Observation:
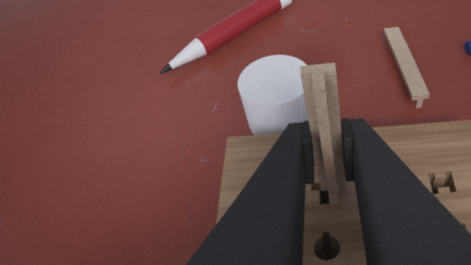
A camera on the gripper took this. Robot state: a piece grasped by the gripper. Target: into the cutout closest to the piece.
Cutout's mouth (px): [324, 192]
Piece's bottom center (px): [333, 193]
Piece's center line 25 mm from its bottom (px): [328, 152]
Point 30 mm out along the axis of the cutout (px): [319, 141]
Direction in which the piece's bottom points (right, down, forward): [0.14, 0.66, 0.74]
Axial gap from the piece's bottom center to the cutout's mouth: 1 mm
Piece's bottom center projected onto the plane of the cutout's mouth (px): [333, 195]
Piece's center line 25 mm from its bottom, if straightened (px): [331, 151]
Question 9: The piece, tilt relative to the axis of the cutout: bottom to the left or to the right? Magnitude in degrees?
2° right
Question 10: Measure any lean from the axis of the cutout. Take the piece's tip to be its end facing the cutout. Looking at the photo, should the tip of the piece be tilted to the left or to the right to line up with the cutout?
To the left.
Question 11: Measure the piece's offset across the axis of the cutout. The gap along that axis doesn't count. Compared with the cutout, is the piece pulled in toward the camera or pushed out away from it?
Pulled in
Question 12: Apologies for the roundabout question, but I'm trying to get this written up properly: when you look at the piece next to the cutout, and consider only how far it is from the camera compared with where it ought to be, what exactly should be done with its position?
Move it farther from the camera
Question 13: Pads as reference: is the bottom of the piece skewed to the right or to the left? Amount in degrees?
2° right
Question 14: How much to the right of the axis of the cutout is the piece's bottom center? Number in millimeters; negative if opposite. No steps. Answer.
3
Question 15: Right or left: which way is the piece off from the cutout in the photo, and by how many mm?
Right, 3 mm
